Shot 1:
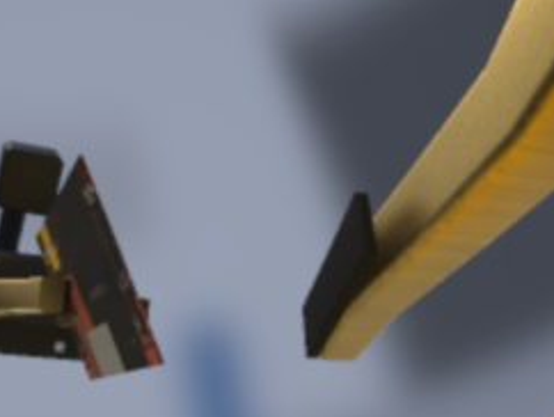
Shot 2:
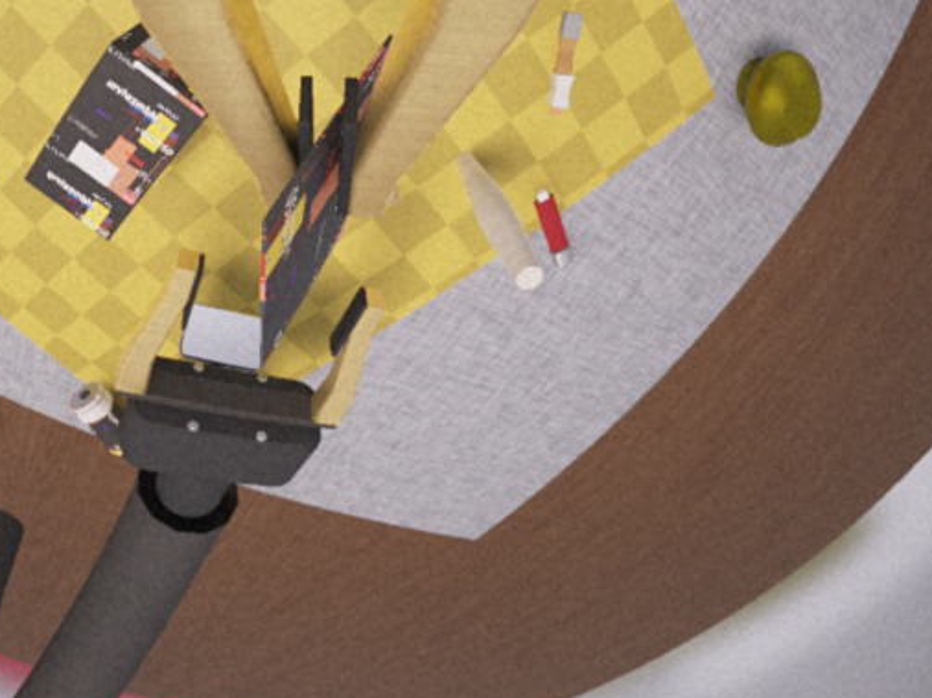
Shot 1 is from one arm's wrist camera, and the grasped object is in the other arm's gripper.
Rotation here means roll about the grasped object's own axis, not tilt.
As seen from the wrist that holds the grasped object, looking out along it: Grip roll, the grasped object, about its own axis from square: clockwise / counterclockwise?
Clockwise
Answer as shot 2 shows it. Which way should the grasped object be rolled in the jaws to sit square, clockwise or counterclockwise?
Counterclockwise
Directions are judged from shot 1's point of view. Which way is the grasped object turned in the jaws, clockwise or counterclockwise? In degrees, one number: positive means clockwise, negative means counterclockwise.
-25
